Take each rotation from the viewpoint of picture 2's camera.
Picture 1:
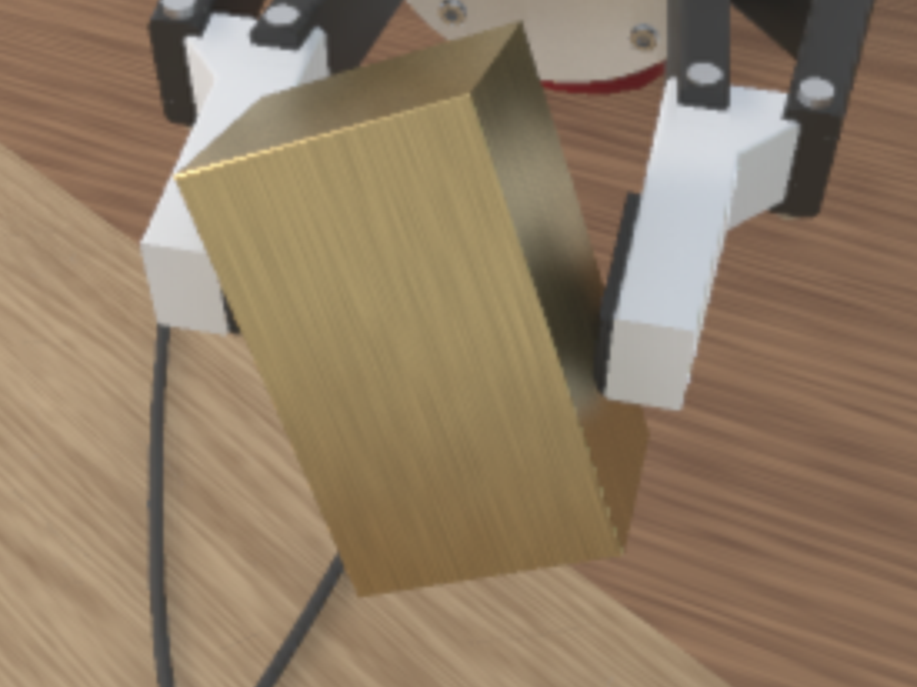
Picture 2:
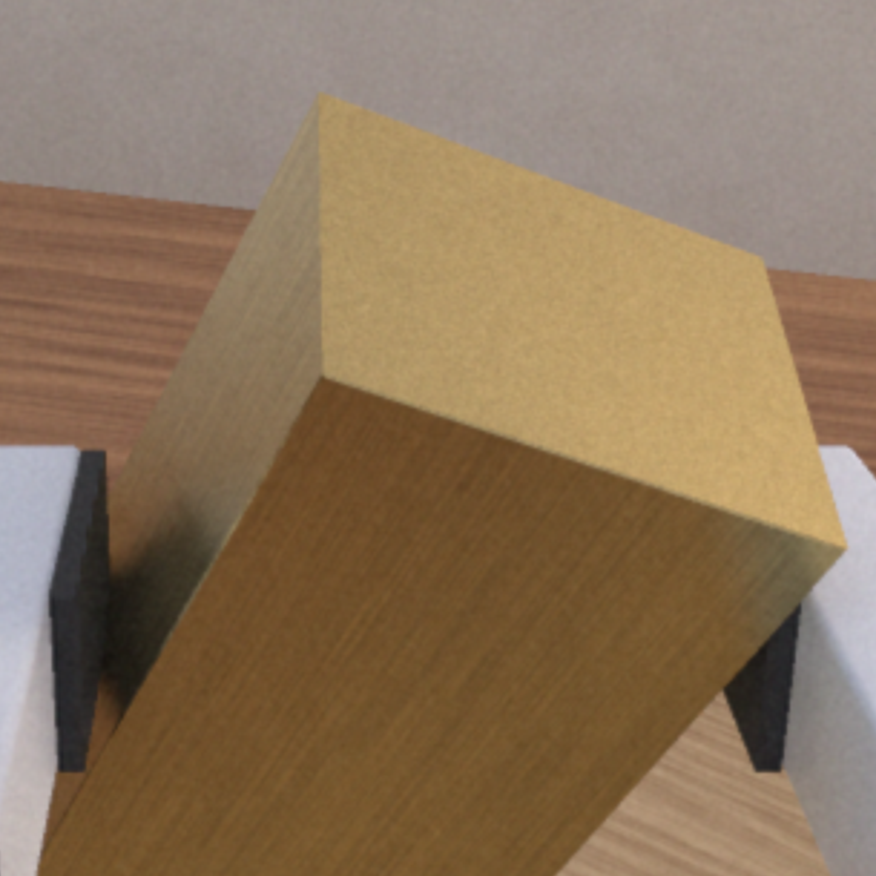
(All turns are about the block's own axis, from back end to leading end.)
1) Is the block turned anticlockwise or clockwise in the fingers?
clockwise
